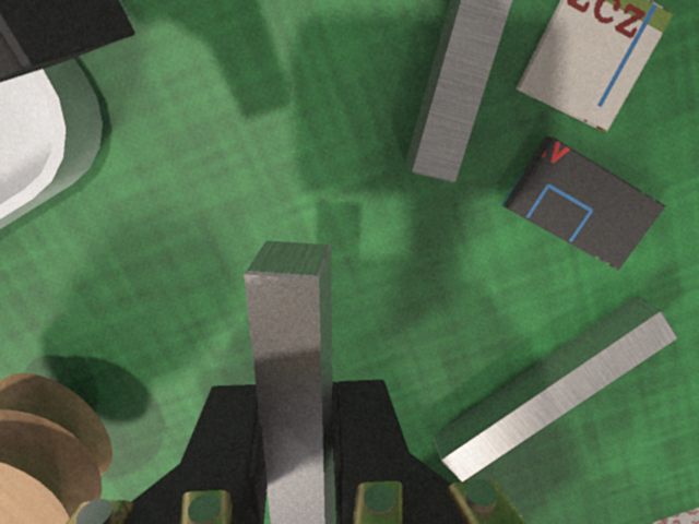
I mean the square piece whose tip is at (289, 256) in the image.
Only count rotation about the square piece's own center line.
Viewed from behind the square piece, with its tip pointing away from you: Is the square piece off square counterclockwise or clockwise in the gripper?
Counterclockwise
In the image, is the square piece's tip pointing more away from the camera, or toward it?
Toward
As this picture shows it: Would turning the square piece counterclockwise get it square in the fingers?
Yes
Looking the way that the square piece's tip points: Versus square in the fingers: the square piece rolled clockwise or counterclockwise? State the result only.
Counterclockwise
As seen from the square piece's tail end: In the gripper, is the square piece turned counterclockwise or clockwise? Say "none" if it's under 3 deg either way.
Counterclockwise
